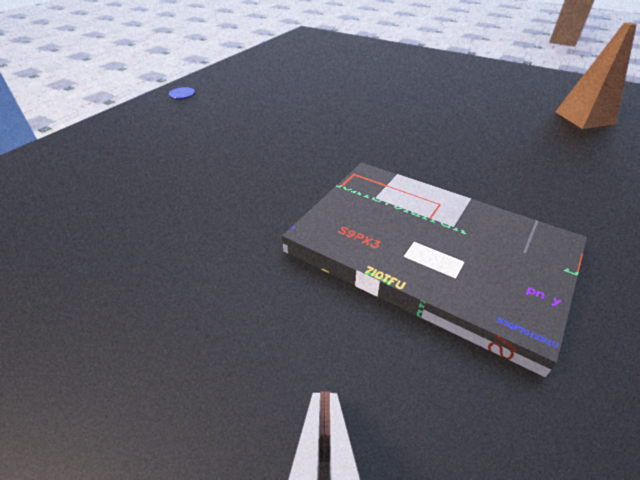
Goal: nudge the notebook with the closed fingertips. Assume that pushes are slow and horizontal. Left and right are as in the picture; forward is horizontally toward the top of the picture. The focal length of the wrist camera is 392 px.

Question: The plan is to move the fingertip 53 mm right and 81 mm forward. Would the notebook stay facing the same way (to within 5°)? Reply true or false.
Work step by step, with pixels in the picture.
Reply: The push goes from (324, 403) to (419, 257).
In the picture, it goes mostly up.
The center of mass is at (431, 244).
The push's line passes through the center of mass.
Pushing up, through the center of mass, slides it with almost no turn.
Answer: true
